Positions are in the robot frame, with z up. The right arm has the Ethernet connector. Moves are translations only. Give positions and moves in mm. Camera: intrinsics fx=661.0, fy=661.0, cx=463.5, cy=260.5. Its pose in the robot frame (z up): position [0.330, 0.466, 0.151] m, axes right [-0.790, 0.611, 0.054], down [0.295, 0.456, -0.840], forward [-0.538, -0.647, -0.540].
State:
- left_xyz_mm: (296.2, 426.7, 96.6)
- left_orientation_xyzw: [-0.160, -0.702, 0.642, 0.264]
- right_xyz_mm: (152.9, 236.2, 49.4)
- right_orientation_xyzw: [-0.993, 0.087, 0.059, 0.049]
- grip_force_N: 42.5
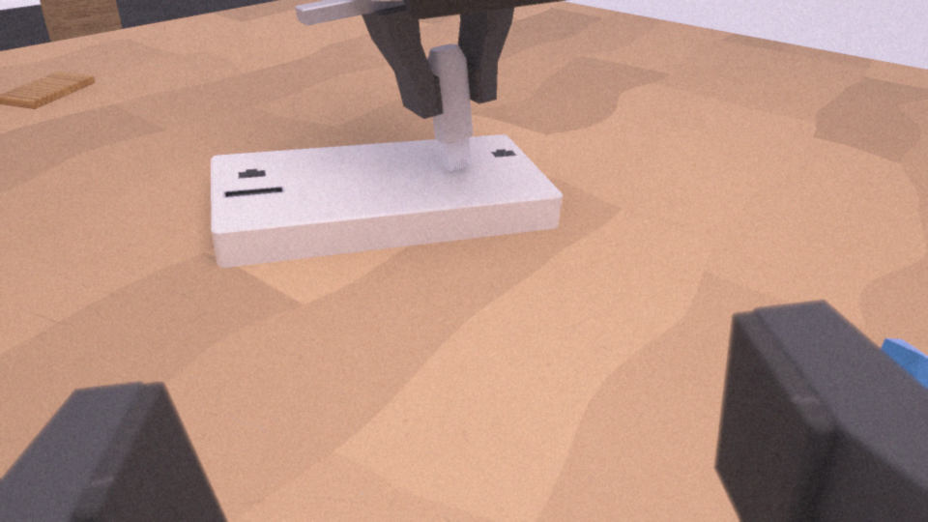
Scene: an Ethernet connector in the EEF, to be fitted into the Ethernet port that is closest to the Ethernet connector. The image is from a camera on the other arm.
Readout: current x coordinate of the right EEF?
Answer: 152.9 mm
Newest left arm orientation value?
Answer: [-0.160, -0.702, 0.642, 0.264]
